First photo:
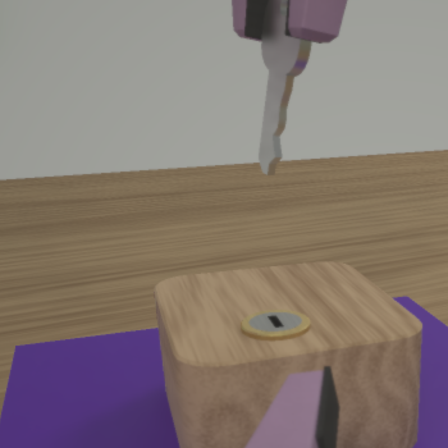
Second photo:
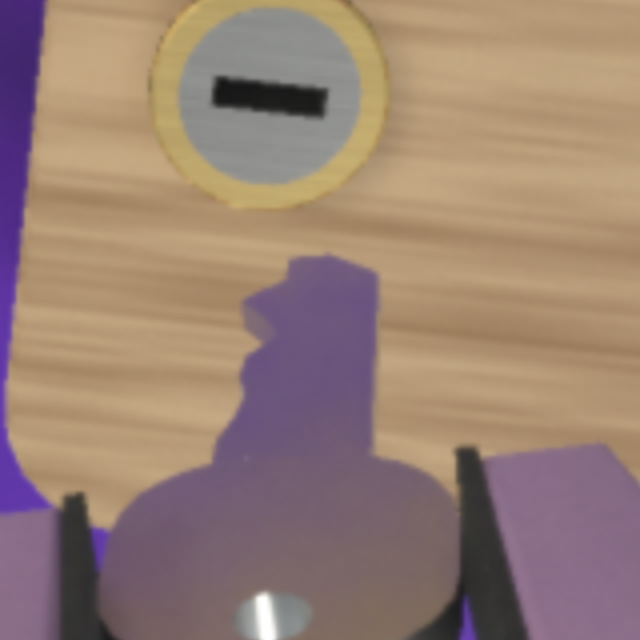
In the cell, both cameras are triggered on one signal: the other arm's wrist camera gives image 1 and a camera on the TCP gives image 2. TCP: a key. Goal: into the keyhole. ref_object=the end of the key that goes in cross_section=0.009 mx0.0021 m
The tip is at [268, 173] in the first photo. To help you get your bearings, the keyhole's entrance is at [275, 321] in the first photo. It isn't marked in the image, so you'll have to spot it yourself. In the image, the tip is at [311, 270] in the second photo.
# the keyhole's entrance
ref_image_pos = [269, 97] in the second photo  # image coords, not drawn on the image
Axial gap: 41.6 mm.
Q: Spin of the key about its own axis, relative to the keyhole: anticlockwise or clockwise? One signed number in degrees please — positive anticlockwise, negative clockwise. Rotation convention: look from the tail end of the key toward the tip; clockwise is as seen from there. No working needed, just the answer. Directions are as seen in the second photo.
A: 14
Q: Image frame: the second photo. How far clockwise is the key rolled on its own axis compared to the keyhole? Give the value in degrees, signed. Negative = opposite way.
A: -14
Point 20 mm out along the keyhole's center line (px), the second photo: [283, 169]
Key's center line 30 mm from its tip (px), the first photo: [284, 52]
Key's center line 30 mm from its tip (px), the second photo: [286, 531]
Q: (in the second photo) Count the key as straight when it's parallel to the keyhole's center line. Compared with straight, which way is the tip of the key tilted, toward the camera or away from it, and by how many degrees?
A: Toward the camera, 7°
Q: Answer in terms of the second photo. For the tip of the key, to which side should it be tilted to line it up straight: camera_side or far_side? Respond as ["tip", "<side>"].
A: ["tip", "far_side"]
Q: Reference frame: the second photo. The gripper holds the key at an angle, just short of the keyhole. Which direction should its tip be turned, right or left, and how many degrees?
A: Left, 8 degrees
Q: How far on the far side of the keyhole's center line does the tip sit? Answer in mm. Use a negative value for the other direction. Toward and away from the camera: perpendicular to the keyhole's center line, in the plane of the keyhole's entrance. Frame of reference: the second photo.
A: 0.4
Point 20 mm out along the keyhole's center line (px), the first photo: [272, 253]
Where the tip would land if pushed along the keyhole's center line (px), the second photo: [276, 100]
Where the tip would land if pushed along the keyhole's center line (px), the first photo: [275, 320]
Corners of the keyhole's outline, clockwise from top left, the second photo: [214, 75], [329, 88], [324, 119], [210, 106]
